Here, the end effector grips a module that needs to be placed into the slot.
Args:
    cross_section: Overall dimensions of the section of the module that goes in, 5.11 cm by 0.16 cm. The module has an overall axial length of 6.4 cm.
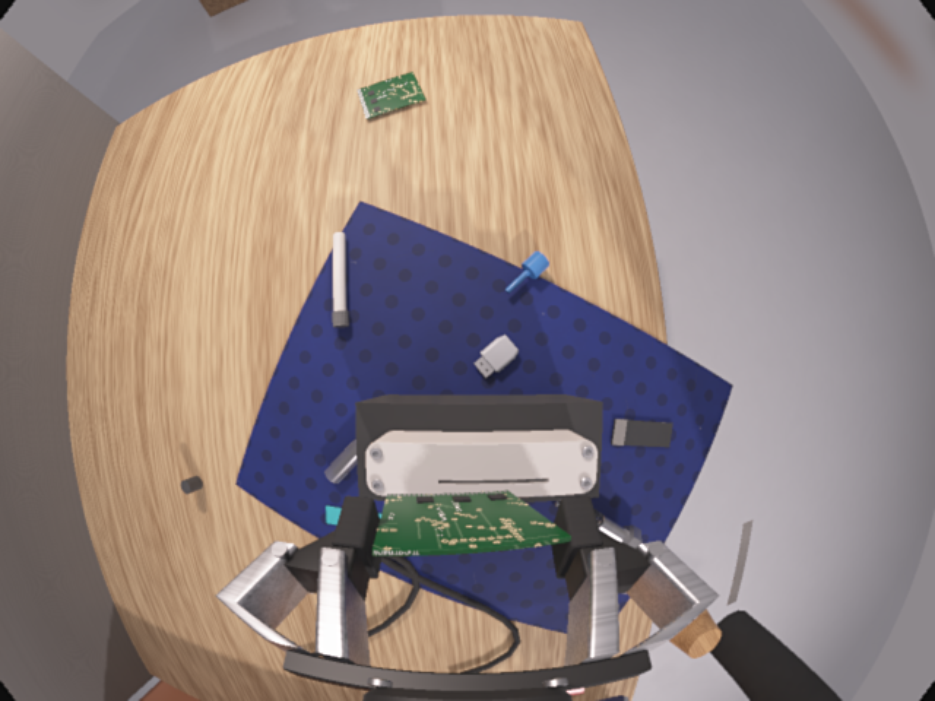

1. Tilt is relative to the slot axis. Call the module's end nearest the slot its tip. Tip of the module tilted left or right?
Left
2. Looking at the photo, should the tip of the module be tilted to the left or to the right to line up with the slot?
To the right.
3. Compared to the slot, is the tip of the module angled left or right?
Left.
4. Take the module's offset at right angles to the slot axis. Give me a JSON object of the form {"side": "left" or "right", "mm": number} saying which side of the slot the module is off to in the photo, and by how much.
{"side": "left", "mm": 20}
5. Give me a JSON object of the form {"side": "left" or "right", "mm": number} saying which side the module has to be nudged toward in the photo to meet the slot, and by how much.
{"side": "right", "mm": 20}
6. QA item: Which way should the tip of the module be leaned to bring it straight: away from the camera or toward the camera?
The tip should be leaned 5.6° toward the camera.
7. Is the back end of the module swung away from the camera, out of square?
No
